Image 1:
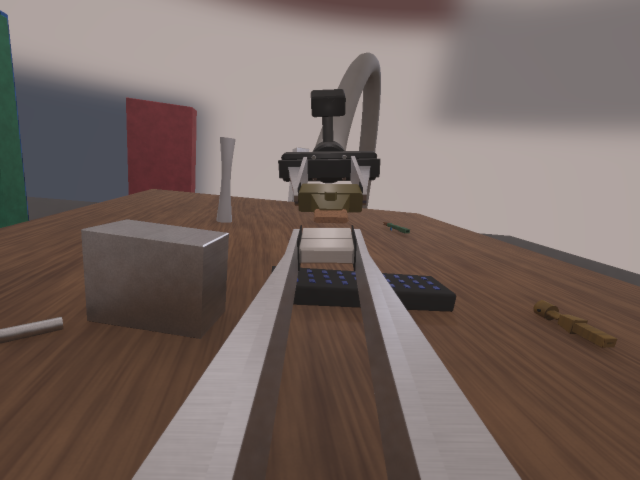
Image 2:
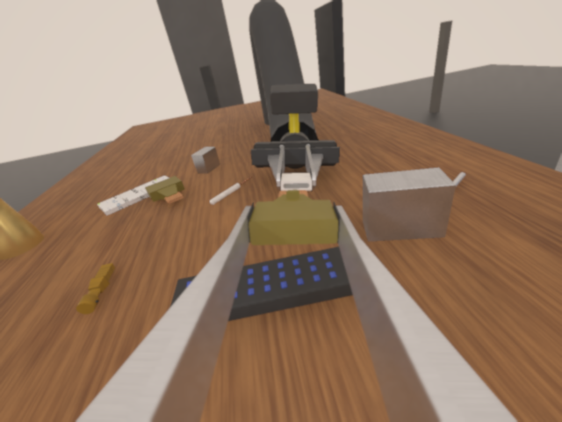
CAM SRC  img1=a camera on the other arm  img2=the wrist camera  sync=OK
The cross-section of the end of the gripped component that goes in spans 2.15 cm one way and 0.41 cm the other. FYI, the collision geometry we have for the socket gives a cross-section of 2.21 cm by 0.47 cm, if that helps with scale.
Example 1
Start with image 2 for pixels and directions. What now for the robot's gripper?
Shift the gripped component 2.5 mm right and 1.2 mm farther from the camera. Then push it straight in.

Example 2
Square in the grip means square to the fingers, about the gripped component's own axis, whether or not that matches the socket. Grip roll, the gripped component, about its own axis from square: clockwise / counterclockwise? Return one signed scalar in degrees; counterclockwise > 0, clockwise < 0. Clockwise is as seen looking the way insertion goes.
1
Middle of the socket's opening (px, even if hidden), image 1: [326, 235]
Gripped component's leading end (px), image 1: [331, 220]
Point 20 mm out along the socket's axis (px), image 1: [326, 222]
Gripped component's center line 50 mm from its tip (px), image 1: [330, 198]
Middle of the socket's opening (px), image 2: [296, 185]
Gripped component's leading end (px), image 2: [293, 192]
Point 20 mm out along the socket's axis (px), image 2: [296, 193]
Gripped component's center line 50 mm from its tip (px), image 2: [293, 219]
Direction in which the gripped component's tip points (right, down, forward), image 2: [0.04, -0.38, 0.93]
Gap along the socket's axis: 21.5 mm
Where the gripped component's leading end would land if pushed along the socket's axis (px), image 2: [293, 184]
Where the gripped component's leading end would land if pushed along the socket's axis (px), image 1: [331, 233]

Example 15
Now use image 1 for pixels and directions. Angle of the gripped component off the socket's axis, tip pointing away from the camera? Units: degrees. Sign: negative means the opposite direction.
0
